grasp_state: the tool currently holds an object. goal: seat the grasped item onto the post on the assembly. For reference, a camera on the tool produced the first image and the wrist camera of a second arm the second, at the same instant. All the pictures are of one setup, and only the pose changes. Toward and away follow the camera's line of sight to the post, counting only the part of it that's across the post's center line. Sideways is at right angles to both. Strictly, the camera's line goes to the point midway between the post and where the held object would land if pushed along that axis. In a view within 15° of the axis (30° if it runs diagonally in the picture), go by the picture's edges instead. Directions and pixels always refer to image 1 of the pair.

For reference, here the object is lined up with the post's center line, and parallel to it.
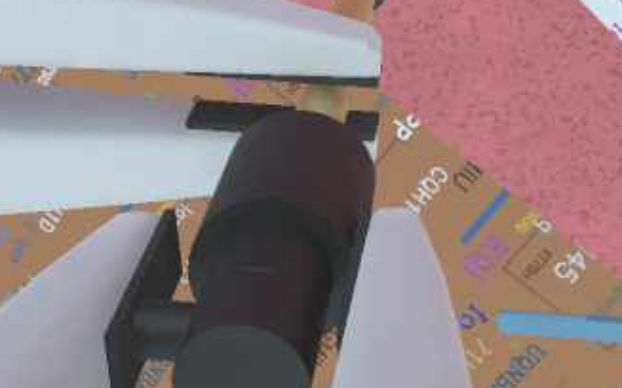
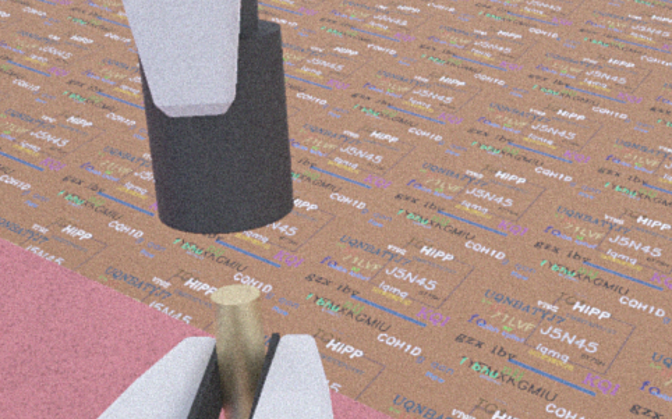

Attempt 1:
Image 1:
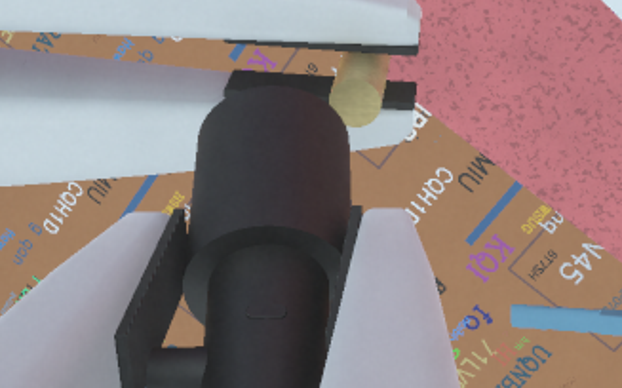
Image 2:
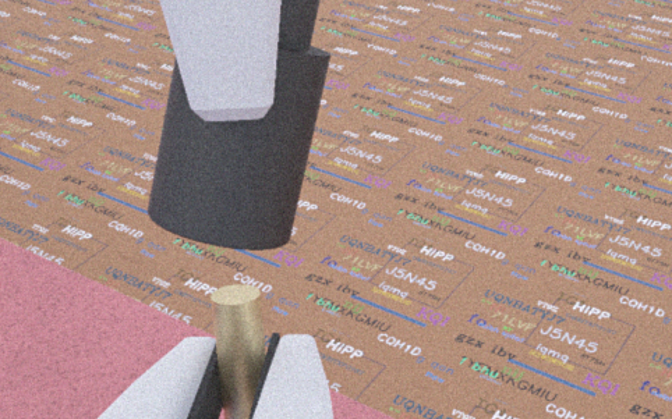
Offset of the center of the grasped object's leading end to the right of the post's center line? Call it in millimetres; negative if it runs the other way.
-8.4

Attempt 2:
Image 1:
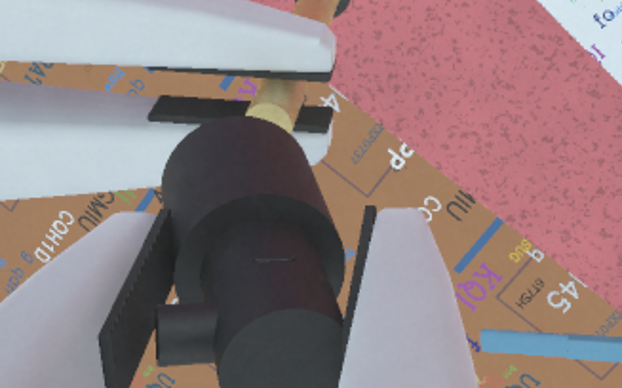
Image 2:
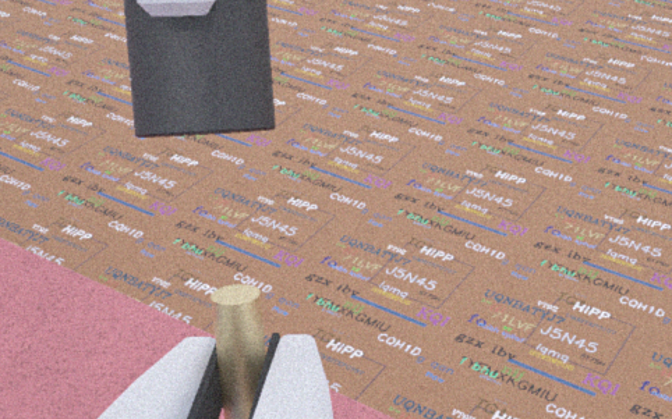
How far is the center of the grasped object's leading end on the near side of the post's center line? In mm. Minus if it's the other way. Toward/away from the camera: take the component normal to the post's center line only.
1.5
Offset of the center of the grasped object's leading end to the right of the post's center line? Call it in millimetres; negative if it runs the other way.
-0.8

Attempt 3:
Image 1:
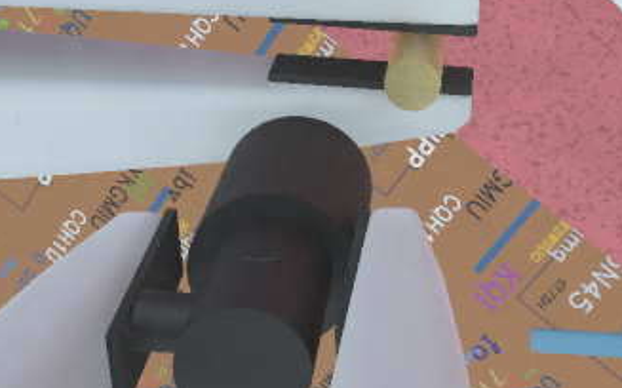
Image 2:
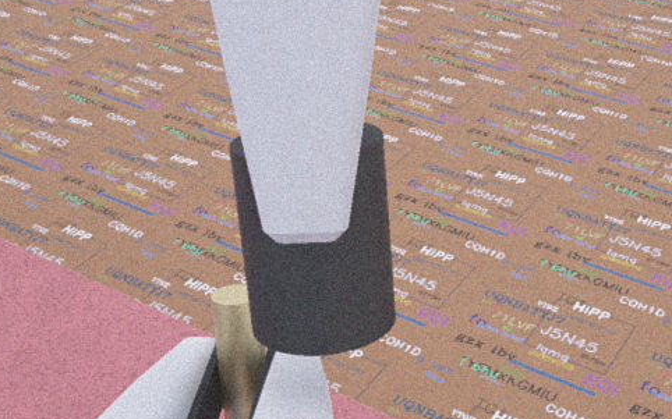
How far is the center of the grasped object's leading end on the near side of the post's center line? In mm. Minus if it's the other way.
-16.1
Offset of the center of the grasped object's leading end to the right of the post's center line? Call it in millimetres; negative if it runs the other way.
-10.8

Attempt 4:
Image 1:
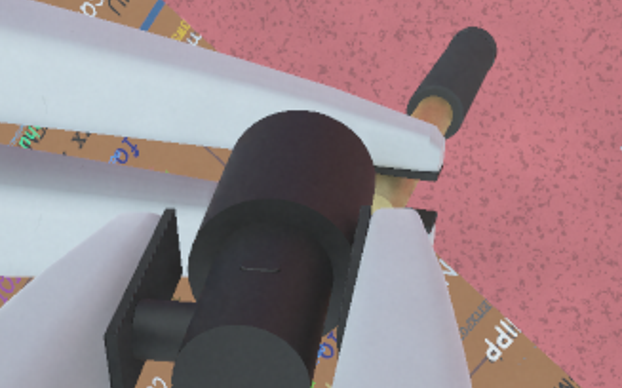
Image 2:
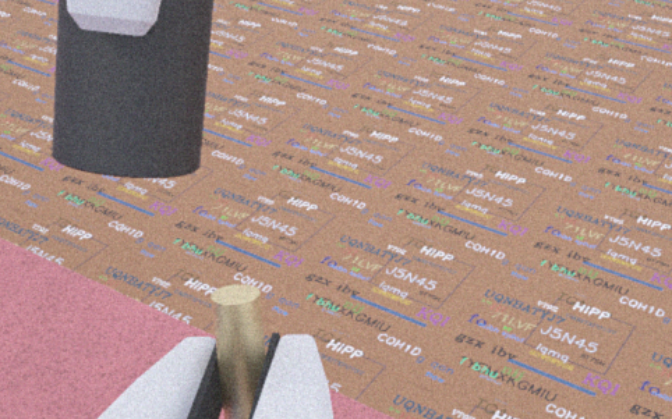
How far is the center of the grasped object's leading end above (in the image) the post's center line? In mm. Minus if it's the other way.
11.8
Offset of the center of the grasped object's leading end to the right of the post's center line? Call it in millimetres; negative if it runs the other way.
-4.7

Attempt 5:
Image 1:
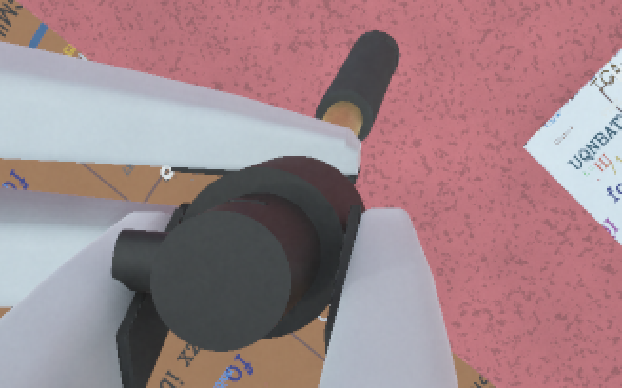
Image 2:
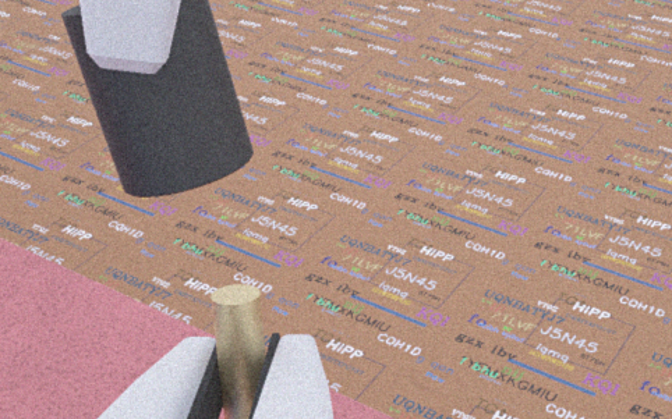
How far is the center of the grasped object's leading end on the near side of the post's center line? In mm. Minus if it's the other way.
5.9
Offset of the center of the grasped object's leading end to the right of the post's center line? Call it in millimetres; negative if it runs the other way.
0.6
